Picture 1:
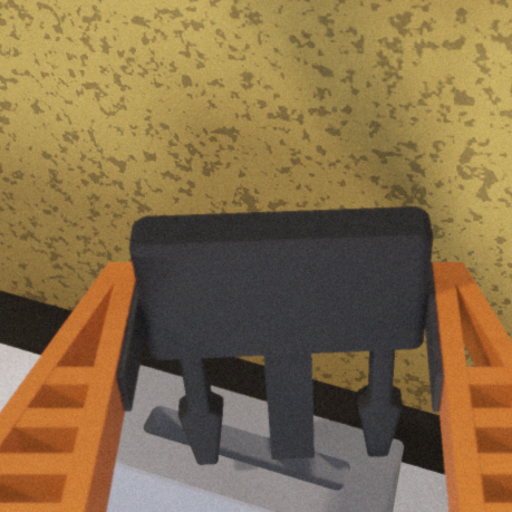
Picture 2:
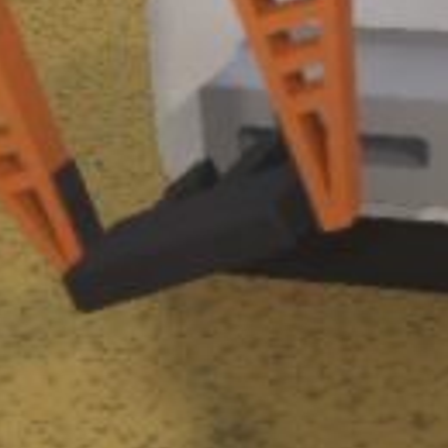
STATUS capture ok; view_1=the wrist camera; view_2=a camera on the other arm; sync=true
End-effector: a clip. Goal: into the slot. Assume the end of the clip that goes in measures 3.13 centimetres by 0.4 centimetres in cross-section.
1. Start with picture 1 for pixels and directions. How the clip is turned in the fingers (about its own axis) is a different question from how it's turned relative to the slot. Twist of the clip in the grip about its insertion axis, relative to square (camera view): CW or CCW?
CCW

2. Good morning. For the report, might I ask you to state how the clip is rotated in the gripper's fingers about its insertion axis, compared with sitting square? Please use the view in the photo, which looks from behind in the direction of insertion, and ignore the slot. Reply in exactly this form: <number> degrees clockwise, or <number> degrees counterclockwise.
3 degrees counterclockwise

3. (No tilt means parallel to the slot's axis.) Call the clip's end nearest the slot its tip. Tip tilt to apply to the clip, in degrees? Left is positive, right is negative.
+3°

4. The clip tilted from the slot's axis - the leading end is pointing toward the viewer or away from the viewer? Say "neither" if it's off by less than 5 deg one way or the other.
neither

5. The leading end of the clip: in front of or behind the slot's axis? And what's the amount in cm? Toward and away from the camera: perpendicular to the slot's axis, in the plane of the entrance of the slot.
0.39 cm in front

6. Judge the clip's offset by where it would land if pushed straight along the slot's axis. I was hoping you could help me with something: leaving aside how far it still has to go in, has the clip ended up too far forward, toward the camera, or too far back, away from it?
forward

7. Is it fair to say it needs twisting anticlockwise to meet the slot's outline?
No

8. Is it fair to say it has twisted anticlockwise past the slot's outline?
Yes
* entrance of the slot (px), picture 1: (245, 446)
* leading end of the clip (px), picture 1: (292, 449)
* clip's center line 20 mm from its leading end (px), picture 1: (288, 362)
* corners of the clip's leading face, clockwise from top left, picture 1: (197, 442), (386, 433), (389, 456), (196, 465)
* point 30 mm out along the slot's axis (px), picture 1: (242, 316)
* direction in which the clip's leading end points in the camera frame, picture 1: [0.00, 0.72, 0.69]
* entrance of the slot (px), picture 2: (332, 147)
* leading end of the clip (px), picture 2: (274, 147)
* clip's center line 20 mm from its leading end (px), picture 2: (232, 195)
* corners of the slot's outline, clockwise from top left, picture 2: (237, 125), (427, 137), (429, 169), (240, 156)
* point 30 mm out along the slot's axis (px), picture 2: (264, 220)
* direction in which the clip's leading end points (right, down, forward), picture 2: [0.22, -0.30, 0.93]
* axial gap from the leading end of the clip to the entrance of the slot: 0.50 cm
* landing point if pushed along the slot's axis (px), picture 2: (285, 137)
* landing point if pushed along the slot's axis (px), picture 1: (292, 468)
